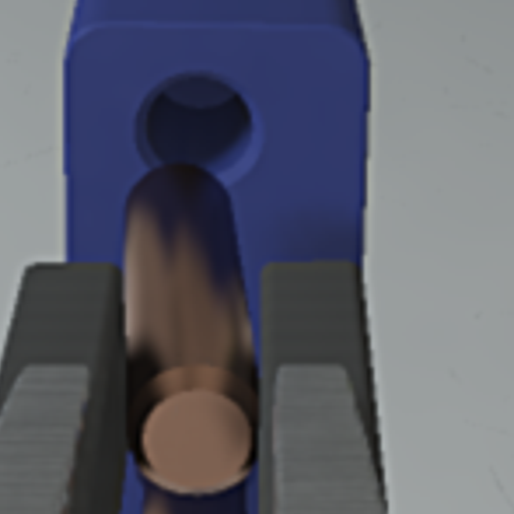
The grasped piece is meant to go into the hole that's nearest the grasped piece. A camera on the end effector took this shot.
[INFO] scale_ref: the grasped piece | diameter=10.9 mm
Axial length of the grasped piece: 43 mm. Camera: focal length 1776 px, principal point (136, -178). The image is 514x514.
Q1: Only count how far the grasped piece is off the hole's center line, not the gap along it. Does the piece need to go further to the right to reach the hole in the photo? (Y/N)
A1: Y

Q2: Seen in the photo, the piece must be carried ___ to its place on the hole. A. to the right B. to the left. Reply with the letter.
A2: A

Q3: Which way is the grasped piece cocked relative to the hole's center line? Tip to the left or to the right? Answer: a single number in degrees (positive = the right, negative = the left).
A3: -3

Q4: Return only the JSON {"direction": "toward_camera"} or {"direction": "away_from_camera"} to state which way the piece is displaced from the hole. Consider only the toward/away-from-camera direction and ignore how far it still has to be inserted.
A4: {"direction": "away_from_camera"}

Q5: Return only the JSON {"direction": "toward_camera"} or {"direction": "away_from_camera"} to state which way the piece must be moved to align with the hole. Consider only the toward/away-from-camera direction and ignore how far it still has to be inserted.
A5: {"direction": "toward_camera"}

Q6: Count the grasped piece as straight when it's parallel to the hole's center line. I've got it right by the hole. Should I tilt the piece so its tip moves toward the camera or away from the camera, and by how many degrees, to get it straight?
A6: Tip toward the camera, 3°
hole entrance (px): (199, 131)
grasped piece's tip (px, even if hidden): (178, 209)
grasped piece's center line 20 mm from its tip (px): (185, 300)
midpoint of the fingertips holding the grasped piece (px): (195, 349)
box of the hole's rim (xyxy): [145, 81, 252, 181]
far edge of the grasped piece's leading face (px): (177, 247)
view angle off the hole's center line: 24°
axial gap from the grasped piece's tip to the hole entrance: 6.8 mm
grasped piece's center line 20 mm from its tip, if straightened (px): (174, 310)
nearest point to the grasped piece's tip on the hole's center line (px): (198, 159)
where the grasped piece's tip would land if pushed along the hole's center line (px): (179, 179)
